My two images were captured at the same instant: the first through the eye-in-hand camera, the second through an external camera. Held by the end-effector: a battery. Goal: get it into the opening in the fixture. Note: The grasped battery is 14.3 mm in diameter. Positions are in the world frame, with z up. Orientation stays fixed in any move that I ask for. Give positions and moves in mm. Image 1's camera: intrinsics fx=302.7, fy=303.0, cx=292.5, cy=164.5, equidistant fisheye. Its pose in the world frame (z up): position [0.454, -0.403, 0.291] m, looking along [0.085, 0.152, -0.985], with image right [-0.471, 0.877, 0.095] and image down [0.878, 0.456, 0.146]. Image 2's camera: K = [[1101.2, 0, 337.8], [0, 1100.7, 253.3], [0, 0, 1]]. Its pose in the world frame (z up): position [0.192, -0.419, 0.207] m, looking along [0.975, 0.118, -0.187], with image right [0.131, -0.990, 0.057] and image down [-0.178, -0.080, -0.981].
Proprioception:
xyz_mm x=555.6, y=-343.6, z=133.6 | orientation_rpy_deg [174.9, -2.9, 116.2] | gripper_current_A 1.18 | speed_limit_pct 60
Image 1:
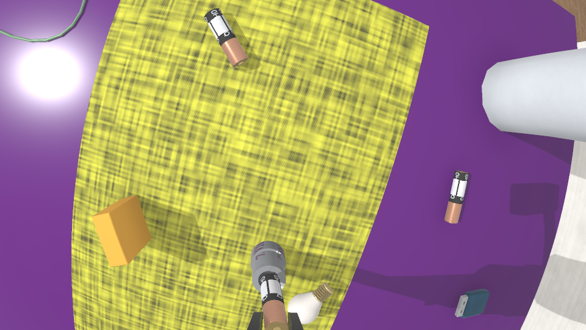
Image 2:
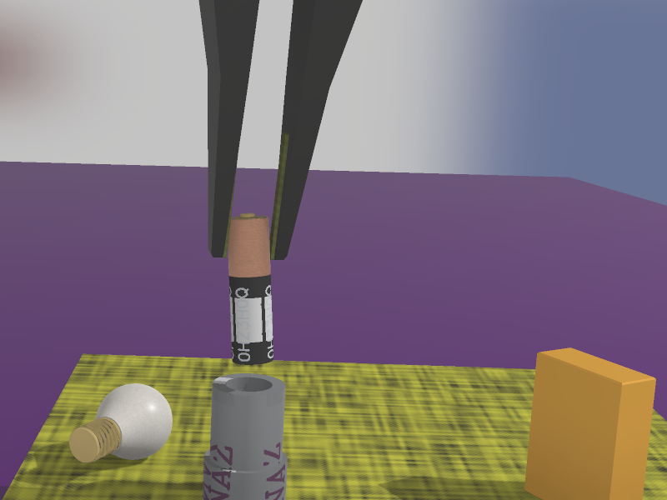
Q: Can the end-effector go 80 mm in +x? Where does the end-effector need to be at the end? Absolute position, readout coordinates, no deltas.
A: x=635.6, y=-343.6, z=133.6
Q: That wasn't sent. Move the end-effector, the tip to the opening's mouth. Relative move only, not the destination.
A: x=4.7, y=2.0, z=-10.0
